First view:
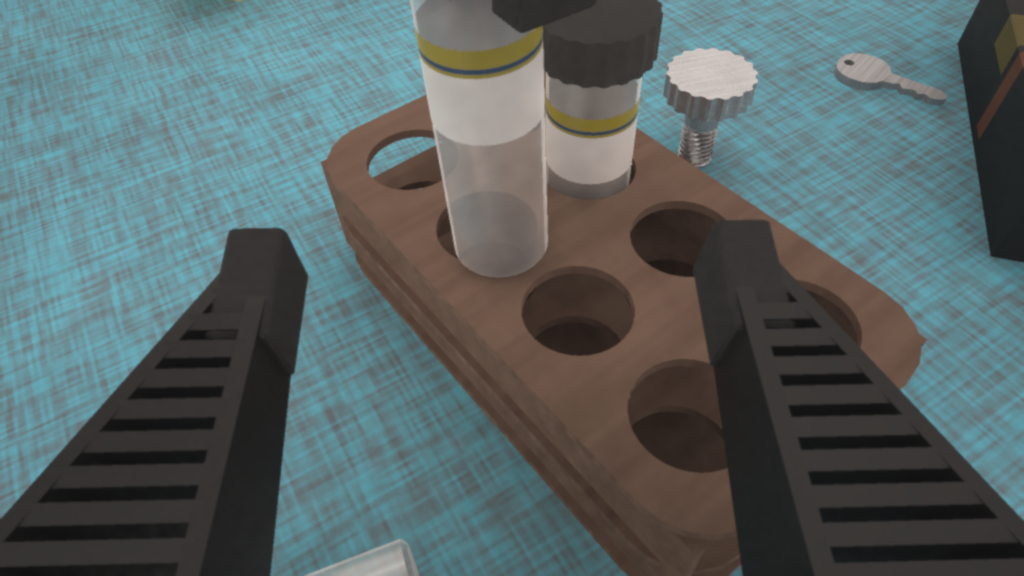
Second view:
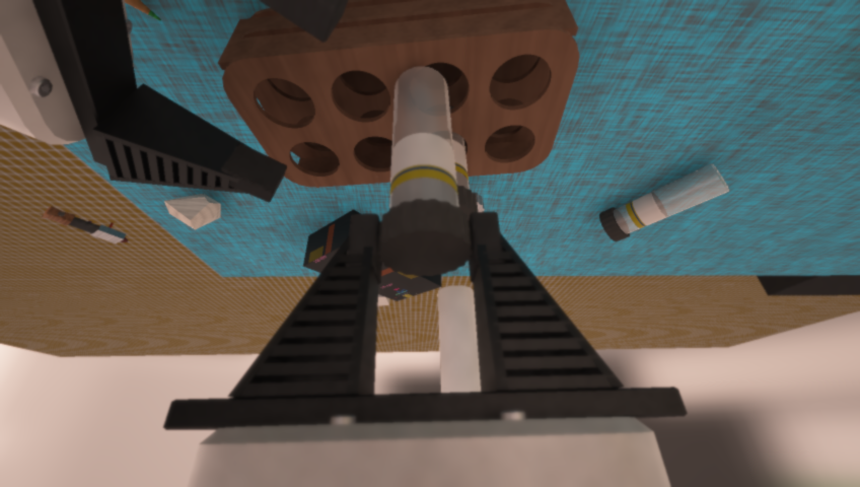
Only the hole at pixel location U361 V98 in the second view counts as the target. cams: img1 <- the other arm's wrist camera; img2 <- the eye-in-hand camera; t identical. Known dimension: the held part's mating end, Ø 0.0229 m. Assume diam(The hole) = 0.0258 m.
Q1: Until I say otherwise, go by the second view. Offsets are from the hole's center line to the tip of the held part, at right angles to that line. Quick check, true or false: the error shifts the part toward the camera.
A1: True
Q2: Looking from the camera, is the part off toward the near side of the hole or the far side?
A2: Near side
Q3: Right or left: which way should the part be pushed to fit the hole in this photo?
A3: It should be pushed to the left.
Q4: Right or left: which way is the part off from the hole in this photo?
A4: It's off to the right.
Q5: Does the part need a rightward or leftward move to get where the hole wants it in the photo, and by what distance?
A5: Leftward, 25.7 mm
